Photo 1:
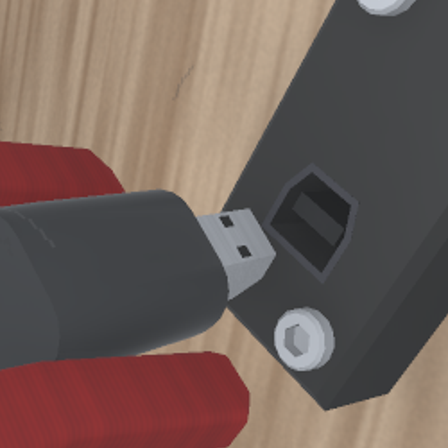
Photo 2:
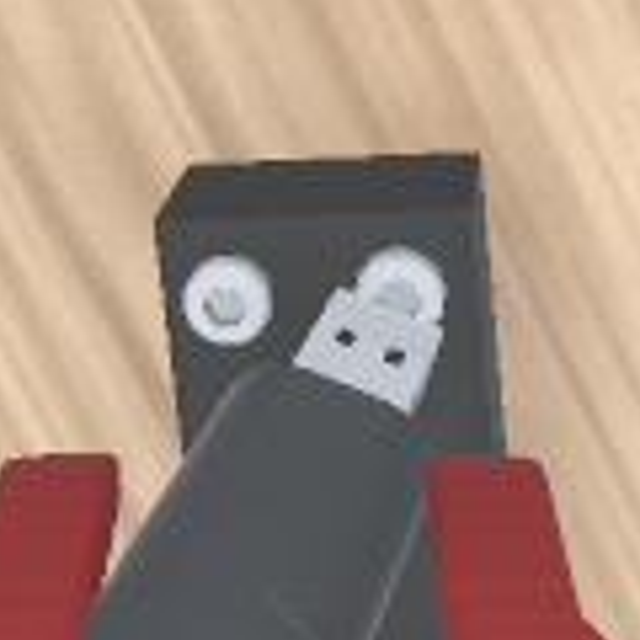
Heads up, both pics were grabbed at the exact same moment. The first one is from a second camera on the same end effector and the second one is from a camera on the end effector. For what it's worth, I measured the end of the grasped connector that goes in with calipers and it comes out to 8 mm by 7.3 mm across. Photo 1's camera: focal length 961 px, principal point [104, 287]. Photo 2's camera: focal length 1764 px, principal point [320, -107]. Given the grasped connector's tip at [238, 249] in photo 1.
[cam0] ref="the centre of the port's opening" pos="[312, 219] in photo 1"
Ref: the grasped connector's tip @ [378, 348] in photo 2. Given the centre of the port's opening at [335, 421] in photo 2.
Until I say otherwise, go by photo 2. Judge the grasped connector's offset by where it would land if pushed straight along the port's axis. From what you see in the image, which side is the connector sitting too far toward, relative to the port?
The right
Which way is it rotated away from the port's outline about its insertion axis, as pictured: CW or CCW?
CW
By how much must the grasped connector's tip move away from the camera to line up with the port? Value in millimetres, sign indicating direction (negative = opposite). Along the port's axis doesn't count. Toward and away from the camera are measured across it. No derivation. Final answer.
8
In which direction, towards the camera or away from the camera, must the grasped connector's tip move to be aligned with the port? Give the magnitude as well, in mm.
Away, 8 mm
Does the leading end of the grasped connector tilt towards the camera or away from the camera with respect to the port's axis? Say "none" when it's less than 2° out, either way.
Towards
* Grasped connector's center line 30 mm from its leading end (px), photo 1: [48, 289]
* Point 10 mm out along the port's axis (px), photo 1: [248, 222]
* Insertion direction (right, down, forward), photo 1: [0.75, -0.08, 0.66]
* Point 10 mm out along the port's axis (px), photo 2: [316, 493]
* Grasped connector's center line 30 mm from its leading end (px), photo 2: [236, 620]
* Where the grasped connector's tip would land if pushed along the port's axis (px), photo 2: [382, 332]
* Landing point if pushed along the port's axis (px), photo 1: [255, 247]
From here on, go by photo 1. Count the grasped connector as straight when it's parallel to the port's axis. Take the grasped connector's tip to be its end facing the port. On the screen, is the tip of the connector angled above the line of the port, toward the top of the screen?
Yes
